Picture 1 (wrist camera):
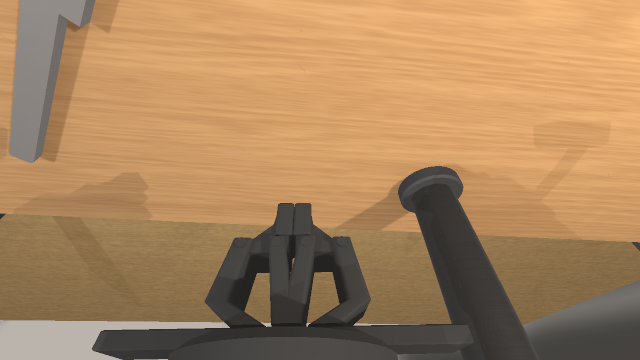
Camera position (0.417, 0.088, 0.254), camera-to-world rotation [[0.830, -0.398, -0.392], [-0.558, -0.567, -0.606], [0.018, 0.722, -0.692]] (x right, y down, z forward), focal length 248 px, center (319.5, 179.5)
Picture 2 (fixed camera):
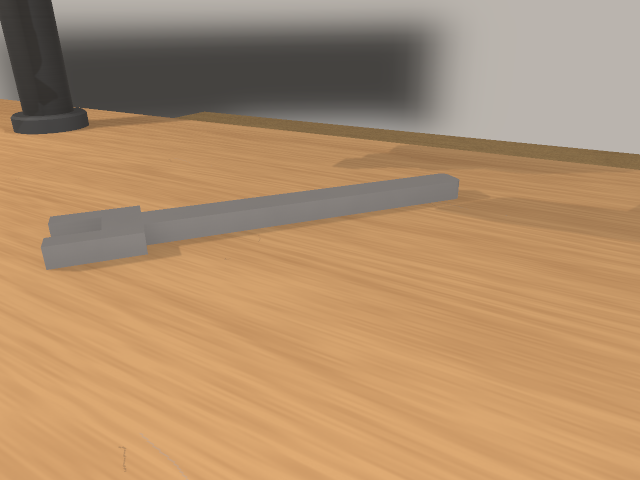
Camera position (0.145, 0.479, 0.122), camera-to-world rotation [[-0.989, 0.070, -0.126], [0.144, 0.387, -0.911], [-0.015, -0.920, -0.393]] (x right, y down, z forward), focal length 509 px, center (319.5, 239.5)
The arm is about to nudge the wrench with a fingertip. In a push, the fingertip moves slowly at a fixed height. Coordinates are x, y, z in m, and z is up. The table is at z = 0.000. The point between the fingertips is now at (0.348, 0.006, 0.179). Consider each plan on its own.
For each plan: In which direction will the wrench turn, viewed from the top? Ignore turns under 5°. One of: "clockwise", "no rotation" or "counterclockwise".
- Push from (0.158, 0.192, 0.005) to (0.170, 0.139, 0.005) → clockwise
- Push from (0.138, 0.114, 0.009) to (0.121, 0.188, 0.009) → clockwise
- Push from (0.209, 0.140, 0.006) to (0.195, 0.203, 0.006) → counterclockwise
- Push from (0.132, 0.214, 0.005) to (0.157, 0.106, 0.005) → clockwise
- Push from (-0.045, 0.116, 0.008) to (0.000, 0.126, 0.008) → no rotation
